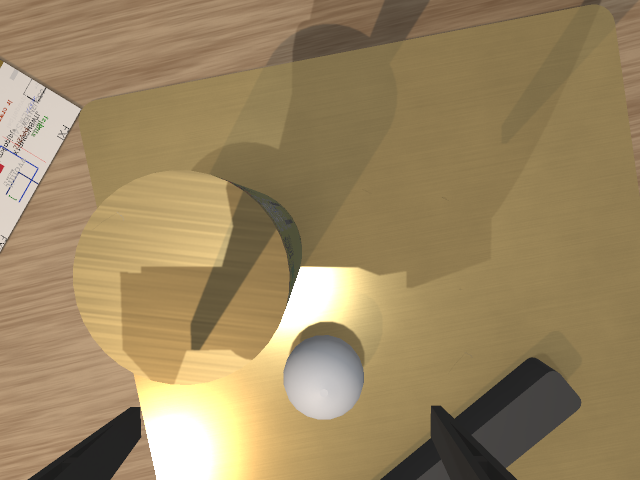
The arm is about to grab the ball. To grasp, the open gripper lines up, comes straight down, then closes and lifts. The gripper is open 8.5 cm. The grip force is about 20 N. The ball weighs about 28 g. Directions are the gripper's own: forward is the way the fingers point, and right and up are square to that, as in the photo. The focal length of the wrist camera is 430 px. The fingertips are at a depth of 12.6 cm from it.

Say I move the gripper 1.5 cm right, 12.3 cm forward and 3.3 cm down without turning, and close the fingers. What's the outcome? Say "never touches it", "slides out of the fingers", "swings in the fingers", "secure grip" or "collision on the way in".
secure grip

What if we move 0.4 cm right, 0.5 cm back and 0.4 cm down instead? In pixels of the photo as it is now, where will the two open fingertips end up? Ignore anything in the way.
(147, 445) and (449, 444)

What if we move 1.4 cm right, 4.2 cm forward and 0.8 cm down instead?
(221, 389) and (437, 388)

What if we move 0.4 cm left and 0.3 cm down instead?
(126, 432) and (415, 431)

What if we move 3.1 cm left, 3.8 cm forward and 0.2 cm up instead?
(99, 369) and (323, 368)
